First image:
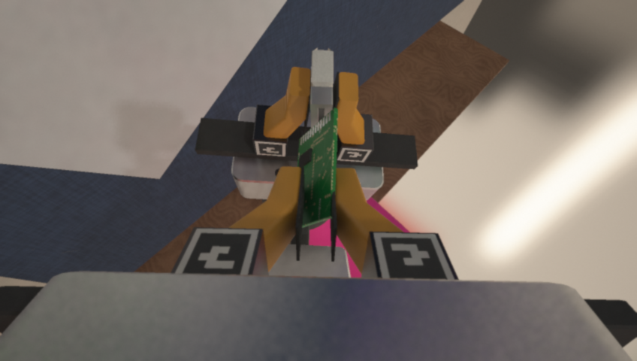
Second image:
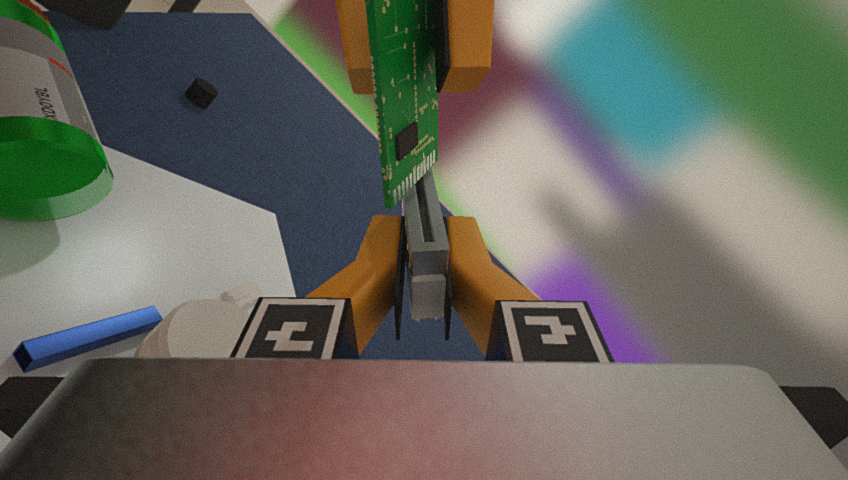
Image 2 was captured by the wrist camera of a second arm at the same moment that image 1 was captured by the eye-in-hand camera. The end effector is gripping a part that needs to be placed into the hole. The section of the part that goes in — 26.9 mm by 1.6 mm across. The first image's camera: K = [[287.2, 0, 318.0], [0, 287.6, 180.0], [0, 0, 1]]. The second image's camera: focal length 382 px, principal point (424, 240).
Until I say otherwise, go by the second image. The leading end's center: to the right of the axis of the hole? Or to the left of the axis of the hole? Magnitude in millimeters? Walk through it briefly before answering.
Leading end at (414, 182), hole at (422, 202)
Gap along the axis ≈ 2.4 mm
Pushed straight in, it lands at (414, 190)
Its miss has a component of 8.3 px to the left
Scale that way ≈ 4.19 px/mm
Offset = 8.3 / 4.19 = 2.0 mm
So: 2.0 mm left
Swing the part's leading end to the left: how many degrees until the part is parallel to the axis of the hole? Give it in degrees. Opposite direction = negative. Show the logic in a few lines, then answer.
Leading end at (414, 182)
30 mm back along its center line: (408, 43)
If it were straight, that would be at (414, 46)
The difference has a component of 6.3 px to the left
At about 5.25 px/mm, that's 6.3 / 5.25 = 1.2 mm
Its tail end leans asin(1.2 / 30) = 2° that way, so its leading end points to the right
So: +2
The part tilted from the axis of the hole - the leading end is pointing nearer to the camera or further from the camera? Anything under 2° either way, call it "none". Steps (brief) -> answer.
Leading end at (414, 182)
30 mm back along its center line: (408, 43)
If it were straight, that would be at (414, 46)
The difference has a component of 3.8 px further from the camera
At about 1.45 px/mm, that's 3.8 / 1.45 = 2.6 mm
Its tail end leans asin(2.6 / 30) = 5° that way, so its leading end points nearer to the camera
So: Nearer
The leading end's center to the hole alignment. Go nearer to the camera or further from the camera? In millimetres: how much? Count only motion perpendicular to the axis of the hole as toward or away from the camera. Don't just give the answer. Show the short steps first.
The second image: leading end at (414, 182), hole at (422, 202)
The first image: leading end at (317, 125), hole at (320, 125)
Let g be the gap along the axis, d the offset away from the second image's camera, and s the offset to the right in the second image
s ≈ -2.0 mm
In the second image it looks 4.9 mm out along the axis: 0.81 g + 0.58 d + 0.01 s = 4.9
In the first image it looks -0.2 mm out along the axis: 0.9 g - 0.44 d + 0.05 s = -0.2
Solving: g = 2.4 mm, d = 5.1 mm
So: 5.1 mm nearer
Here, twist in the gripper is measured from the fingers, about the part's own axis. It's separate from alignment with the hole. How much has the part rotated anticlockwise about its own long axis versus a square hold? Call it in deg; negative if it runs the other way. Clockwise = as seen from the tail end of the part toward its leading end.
-29
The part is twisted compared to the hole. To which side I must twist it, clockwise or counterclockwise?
Counterclockwise
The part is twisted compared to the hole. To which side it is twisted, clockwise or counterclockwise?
Clockwise
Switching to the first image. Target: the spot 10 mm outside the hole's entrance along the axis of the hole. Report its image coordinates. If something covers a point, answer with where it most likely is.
(320, 148)
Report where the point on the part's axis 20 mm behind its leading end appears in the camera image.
(314, 173)
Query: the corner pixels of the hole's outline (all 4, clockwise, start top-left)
(318, 108), (324, 108), (322, 139), (318, 139)
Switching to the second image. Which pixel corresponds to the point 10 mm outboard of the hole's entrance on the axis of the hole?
(423, 165)
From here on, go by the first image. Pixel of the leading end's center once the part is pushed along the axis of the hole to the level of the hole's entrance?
(317, 119)
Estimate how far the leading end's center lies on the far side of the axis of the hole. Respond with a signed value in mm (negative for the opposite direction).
-5.2
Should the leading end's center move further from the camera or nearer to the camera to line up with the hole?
Further
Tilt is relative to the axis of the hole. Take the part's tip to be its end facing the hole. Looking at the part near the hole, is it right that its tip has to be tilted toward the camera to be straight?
Yes
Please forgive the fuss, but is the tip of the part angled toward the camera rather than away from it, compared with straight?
No
